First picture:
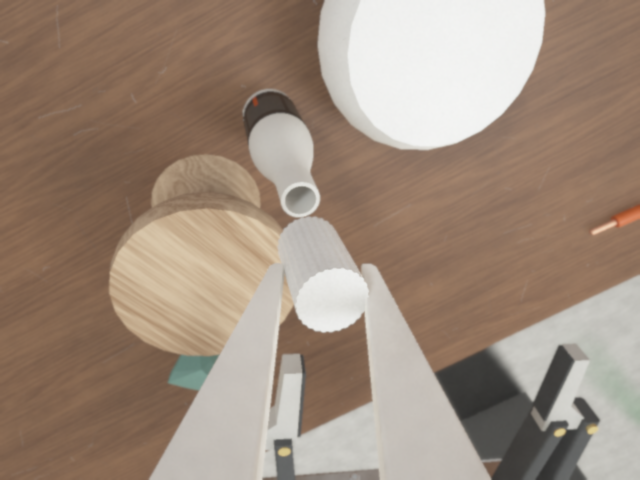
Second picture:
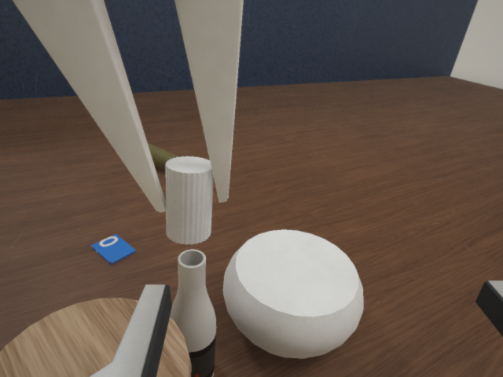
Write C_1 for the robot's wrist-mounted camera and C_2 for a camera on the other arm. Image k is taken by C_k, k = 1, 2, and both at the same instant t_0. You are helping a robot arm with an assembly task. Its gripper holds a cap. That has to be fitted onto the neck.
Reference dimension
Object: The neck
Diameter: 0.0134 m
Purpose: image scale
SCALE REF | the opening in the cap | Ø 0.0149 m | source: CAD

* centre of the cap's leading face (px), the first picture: (308,244)
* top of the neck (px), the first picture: (300,200)
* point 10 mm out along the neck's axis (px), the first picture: (305,214)
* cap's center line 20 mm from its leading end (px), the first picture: (322,277)
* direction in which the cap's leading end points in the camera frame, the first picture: [-0.22, -0.44, 0.87]
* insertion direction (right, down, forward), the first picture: [-0.20, -0.53, 0.82]
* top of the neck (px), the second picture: (191,258)
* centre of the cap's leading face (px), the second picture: (188,232)
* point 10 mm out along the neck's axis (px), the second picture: (191,241)
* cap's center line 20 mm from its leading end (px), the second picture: (189,191)
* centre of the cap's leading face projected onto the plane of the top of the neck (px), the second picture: (188,265)
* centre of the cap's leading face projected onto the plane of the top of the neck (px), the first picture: (297,214)

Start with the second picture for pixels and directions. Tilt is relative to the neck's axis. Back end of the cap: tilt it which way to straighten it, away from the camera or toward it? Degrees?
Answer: Toward the camera, 5.5°

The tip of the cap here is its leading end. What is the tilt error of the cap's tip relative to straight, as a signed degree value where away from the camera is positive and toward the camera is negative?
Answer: -5.5°

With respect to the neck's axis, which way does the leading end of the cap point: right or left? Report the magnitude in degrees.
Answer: 1.4° left

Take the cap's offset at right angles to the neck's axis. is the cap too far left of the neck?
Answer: yes

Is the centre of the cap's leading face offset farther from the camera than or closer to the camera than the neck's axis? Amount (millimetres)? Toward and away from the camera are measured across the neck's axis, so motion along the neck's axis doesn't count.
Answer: 5 mm closer

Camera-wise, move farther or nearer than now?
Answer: Farther

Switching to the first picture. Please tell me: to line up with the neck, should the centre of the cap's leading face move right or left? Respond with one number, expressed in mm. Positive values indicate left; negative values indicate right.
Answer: -3
